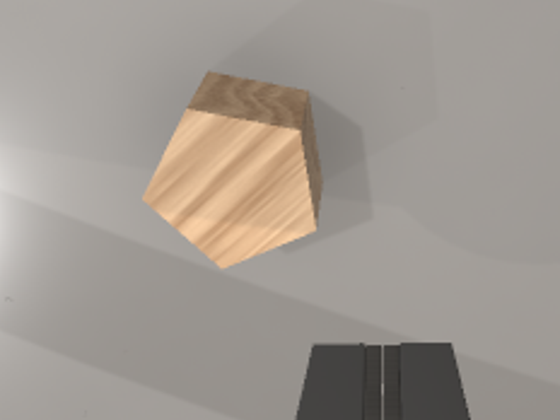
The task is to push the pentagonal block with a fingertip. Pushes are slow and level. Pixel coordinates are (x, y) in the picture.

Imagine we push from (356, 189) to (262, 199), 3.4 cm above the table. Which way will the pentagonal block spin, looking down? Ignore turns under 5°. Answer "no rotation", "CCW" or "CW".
CW
